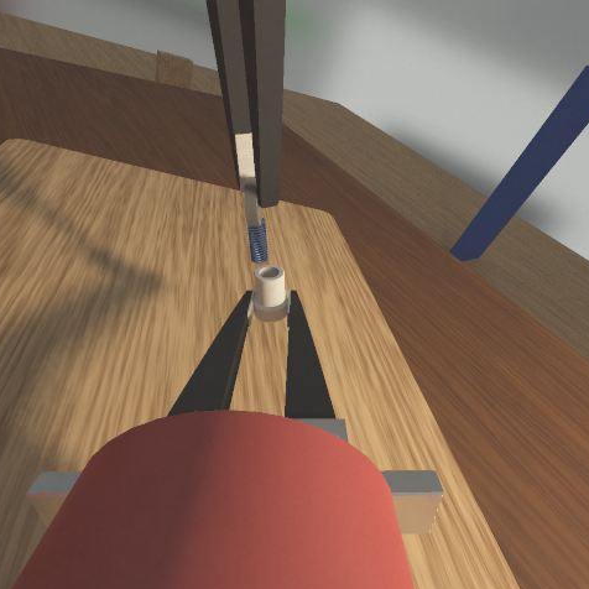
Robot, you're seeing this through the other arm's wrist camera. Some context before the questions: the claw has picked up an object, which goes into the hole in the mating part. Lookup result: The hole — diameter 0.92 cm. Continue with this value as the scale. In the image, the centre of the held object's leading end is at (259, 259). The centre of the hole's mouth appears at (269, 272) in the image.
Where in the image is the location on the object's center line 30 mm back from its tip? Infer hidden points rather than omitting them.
(253, 194)

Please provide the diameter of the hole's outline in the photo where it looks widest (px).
20 px

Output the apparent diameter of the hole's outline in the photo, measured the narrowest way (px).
11 px

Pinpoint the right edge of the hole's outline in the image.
(279, 271)

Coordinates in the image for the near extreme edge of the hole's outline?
(269, 277)

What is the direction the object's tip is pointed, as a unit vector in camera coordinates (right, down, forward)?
[0.00, 0.82, 0.58]

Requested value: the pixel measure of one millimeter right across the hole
2.2

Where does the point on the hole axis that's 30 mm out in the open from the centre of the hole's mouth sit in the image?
(265, 208)

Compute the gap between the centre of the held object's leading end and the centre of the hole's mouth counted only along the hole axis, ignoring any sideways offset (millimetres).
2 mm

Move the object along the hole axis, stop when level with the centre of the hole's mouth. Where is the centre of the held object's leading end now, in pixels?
(259, 264)

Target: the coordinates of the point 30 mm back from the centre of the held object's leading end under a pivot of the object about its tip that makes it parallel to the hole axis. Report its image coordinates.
(254, 195)

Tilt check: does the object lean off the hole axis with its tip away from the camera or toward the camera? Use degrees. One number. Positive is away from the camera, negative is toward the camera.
-2

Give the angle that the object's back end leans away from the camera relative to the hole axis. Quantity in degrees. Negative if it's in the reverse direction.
2

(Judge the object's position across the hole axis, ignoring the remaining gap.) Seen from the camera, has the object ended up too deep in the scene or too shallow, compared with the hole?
Too deep

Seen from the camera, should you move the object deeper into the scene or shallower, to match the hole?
Shallower

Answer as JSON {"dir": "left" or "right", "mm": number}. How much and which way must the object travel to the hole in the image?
{"dir": "right", "mm": 4}

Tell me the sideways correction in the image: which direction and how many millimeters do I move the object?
Right, 4 mm
